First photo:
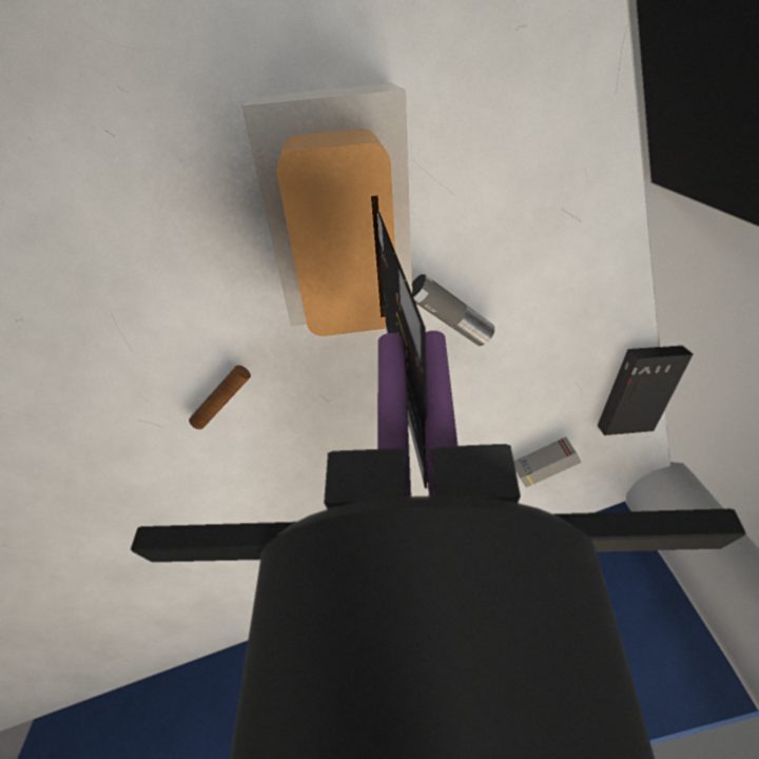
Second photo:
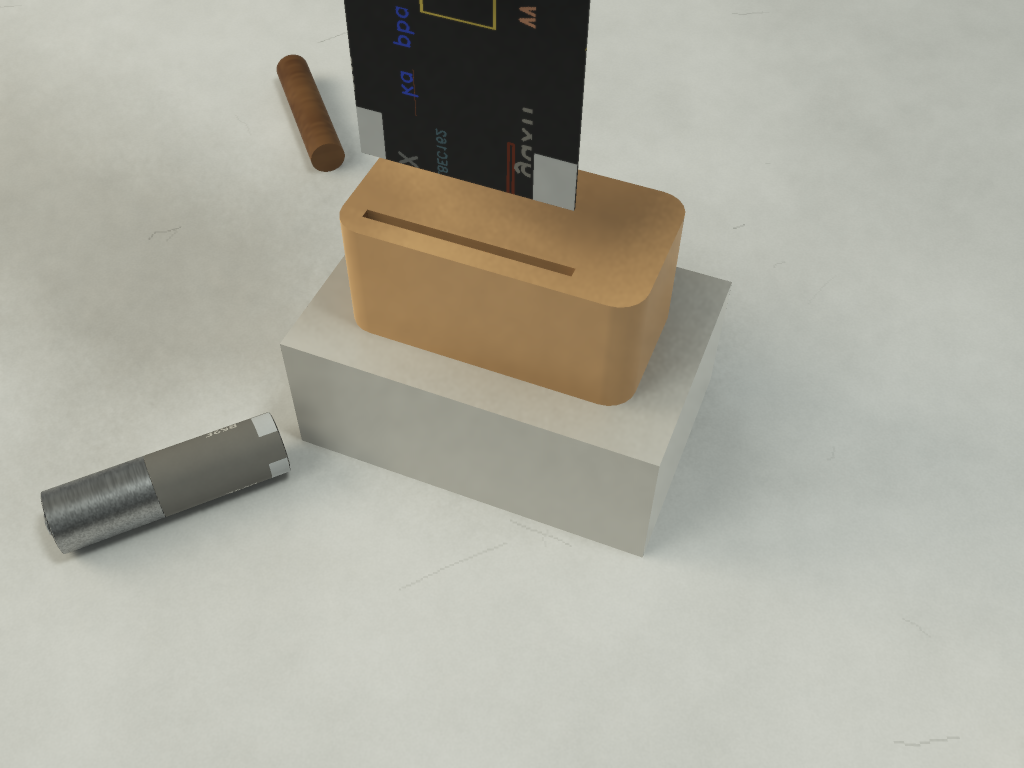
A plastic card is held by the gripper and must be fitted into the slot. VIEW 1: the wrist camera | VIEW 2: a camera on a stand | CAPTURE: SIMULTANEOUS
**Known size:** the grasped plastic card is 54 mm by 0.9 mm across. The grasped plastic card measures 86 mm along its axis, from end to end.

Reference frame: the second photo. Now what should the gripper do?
It's lined up and straight, so slide it straight in.
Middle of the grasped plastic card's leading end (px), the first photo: (383, 279)
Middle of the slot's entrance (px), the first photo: (379, 261)
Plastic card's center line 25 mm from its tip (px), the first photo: (391, 308)
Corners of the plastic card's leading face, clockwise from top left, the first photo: (377, 215), (379, 215), (388, 333), (386, 333)
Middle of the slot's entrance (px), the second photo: (466, 242)
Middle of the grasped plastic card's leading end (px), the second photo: (465, 180)
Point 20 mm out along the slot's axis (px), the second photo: (464, 178)
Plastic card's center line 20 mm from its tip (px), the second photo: (463, 109)
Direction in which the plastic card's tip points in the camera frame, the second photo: [-0.01, 0.64, 0.77]
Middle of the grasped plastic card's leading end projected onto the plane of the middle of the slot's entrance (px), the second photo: (467, 240)
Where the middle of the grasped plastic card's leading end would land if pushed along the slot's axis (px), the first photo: (378, 261)
